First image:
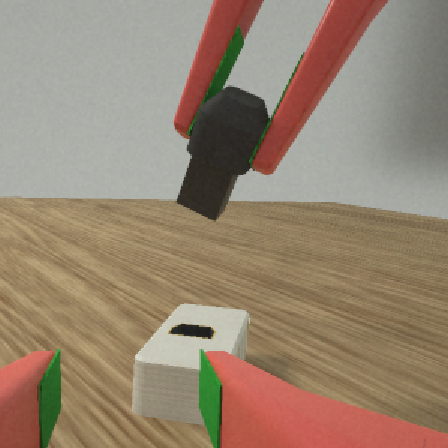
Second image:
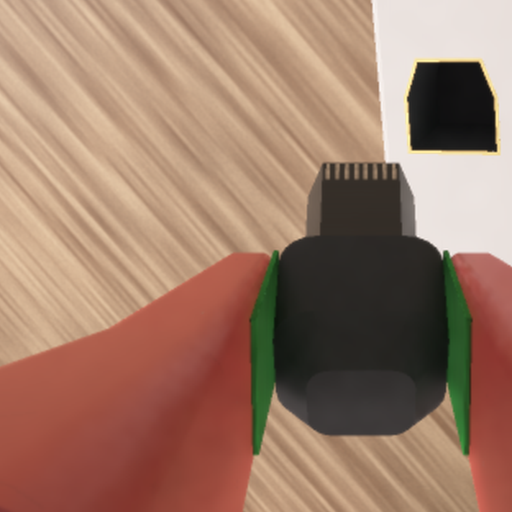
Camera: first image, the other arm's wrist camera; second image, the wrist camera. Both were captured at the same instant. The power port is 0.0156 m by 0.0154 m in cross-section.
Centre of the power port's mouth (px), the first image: (193,330)
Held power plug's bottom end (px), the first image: (203,204)
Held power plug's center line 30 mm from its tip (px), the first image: (234,120)
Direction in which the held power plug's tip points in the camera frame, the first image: [-0.25, 0.71, 0.66]
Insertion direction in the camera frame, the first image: [-0.05, 0.95, 0.32]
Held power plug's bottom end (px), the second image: (361,204)
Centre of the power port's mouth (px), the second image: (450,106)
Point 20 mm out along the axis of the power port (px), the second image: (414,140)
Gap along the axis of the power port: 45.1 mm
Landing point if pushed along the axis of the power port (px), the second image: (451,118)
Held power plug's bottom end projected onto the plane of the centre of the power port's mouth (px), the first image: (192,331)
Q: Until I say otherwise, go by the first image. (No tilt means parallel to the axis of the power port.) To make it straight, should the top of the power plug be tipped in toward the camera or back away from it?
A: It should be tipped 22.6 degrees back away from the camera.
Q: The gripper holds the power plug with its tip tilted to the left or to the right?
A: The tip is tilted to the left.
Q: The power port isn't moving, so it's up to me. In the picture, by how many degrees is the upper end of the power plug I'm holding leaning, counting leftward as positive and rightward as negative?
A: -14.2°
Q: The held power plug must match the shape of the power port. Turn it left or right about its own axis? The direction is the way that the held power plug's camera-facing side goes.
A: Right
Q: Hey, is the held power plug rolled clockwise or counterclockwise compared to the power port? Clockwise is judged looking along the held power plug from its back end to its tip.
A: Clockwise
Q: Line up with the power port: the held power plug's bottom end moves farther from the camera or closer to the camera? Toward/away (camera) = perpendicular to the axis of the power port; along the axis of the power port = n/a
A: Farther
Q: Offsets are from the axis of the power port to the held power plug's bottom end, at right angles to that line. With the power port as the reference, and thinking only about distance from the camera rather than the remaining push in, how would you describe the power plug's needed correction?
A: Further from the camera
